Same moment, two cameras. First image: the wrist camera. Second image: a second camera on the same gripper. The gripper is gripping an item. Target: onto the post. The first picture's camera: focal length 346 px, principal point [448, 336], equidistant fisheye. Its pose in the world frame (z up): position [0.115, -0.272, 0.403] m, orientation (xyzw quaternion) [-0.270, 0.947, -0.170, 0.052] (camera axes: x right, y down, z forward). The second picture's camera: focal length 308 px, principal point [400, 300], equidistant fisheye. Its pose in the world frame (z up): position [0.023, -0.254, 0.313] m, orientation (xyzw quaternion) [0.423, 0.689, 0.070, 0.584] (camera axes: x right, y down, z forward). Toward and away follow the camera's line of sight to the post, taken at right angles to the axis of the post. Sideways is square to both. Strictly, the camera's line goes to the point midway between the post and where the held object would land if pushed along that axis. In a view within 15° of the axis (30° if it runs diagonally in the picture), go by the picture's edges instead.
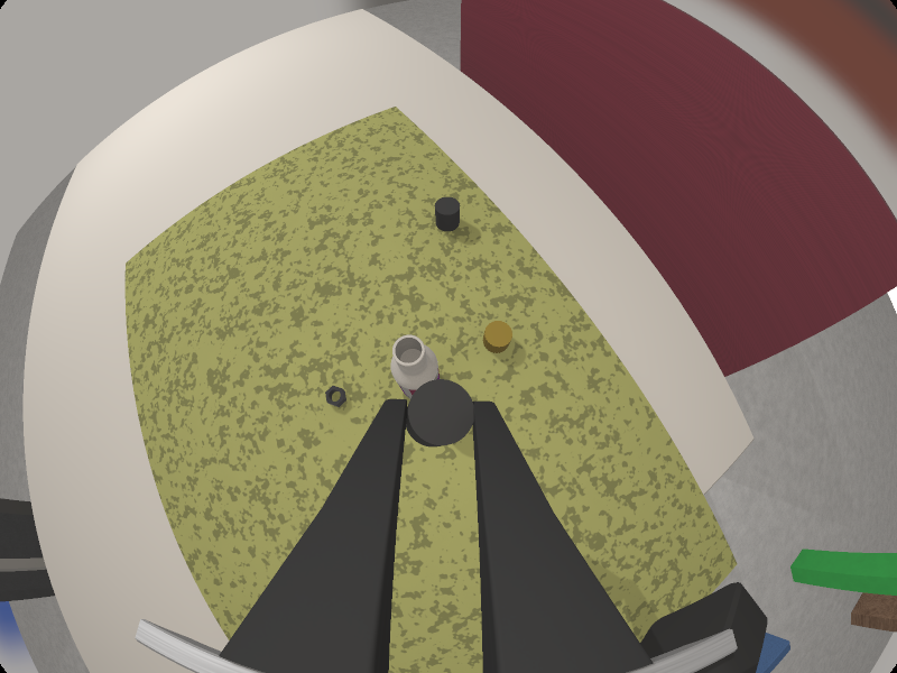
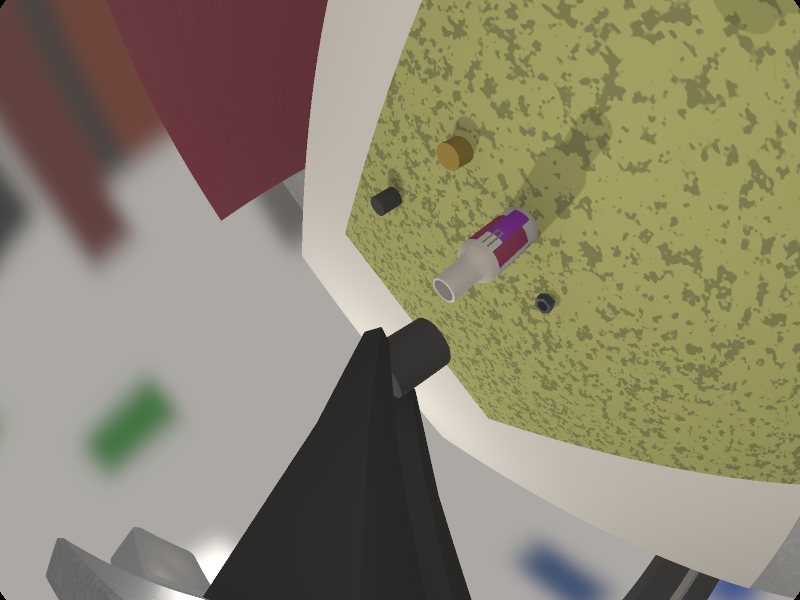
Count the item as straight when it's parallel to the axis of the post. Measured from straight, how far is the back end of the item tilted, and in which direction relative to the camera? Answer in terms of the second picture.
7.2°, toward the camera
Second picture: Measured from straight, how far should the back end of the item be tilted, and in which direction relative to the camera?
7.2°, away from the camera
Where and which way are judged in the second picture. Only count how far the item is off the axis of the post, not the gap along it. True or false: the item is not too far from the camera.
True
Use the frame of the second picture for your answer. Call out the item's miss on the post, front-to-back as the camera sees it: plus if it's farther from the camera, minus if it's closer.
-38.1 mm
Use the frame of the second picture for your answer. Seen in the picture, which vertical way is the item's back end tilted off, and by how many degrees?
Up, 7.3°
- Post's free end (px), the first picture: [408, 350]
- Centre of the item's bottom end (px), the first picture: [432, 419]
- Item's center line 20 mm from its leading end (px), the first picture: [440, 412]
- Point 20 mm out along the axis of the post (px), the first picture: [403, 335]
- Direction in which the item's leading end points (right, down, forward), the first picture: [-0.17, 0.33, 0.93]
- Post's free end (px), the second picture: [443, 290]
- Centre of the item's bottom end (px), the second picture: [432, 341]
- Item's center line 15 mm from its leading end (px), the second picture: [400, 362]
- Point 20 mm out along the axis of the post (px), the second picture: [415, 313]
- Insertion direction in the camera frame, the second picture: [0.75, -0.59, 0.31]
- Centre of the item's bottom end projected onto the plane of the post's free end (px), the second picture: [492, 287]
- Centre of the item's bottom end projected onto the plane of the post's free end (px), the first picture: [436, 428]
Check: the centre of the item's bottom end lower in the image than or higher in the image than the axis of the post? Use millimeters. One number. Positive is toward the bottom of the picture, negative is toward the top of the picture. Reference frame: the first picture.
+37.9
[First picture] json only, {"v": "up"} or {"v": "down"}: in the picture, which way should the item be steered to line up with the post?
{"v": "up"}
